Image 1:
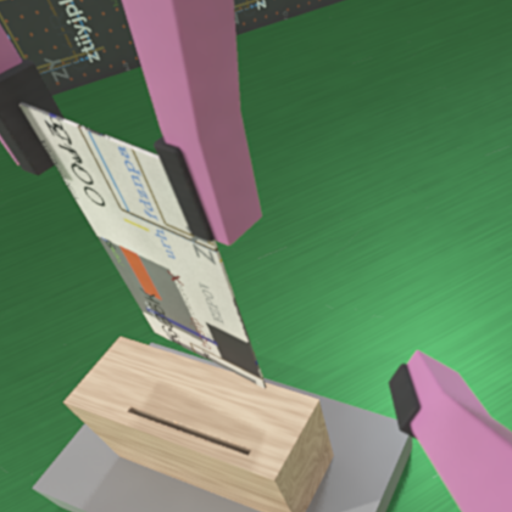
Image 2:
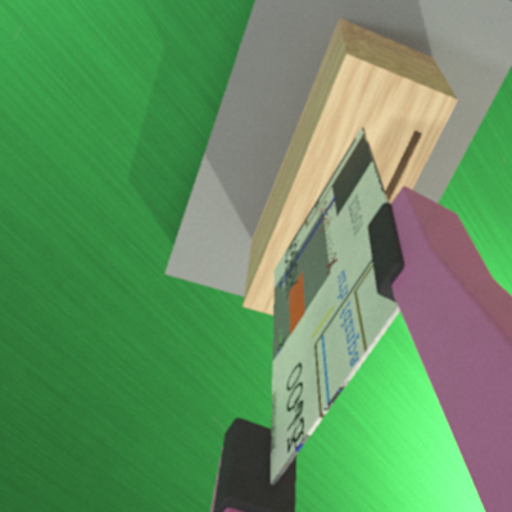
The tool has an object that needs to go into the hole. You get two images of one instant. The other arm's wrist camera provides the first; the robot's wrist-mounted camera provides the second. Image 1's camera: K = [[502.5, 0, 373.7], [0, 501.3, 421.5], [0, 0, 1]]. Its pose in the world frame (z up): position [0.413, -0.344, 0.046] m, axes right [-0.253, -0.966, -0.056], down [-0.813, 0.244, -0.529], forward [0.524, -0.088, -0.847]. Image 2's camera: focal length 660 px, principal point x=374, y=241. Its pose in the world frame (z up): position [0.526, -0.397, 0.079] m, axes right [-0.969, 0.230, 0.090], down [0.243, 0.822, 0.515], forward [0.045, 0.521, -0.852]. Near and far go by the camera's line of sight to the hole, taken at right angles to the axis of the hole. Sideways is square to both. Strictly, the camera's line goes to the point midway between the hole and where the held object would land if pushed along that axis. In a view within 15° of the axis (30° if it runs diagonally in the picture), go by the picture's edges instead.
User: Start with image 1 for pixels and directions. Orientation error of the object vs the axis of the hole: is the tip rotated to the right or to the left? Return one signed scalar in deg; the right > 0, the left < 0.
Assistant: -1
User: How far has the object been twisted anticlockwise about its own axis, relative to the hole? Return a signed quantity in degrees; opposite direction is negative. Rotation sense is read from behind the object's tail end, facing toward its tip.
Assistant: -8
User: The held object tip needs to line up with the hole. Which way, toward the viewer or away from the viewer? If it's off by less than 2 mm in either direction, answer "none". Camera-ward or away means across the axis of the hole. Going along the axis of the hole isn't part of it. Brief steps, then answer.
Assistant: Image 1: tip at x=208, y=358, hole at x=187, y=429
Image 2: tip at x=317, y=201, hole at x=382, y=204
Let g be the gap along the axis, d the offset away from image 1's camera, and s the offset to the right in image 1
s ≈ 20.5 mm
In image 1 it looks 18.2 mm out along the axis: 0.62 g + 0.78 d - 0.06 s = 18.2
In image 2 it looks -19.4 mm across the axis (right is positive): -0.93 d - 0.38 s = -19.4
Solving: g = 15.6 mm, d = 12.5 mm
Final answer: Toward
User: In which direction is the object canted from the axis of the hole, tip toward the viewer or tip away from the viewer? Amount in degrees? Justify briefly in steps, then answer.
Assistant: If it were straight, the object would be seen about 44° from end-on
It's seen about 41° from end-on
Its tail end leans 44 - 41 = 3° toward the viewer, so its tip points away from the viewer
Final answer: Away, 3 degrees
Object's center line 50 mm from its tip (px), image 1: x=158, y=255
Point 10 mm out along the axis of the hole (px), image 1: x=177, y=415
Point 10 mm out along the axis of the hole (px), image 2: x=386, y=219
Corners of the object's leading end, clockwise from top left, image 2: x=358, y=130, x=361, y=132, x=278, y=266, x=276, y=265
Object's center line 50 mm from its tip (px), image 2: x=327, y=290
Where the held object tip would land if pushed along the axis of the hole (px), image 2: x=316, y=179
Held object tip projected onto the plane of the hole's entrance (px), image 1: x=221, y=383
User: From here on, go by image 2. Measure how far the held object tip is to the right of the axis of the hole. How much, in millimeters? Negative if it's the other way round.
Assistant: -20.7
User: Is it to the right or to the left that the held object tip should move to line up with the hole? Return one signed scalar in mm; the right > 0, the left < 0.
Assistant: 20.7
